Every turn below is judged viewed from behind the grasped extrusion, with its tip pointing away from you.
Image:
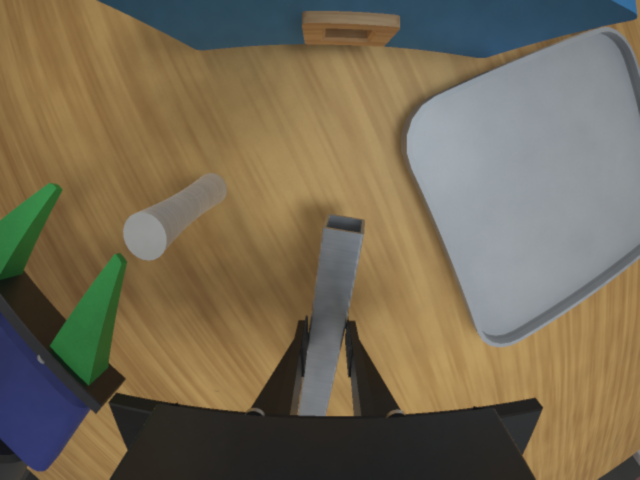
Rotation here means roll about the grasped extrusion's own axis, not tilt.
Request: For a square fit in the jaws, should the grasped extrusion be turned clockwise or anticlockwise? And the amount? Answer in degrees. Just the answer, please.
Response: 7° clockwise
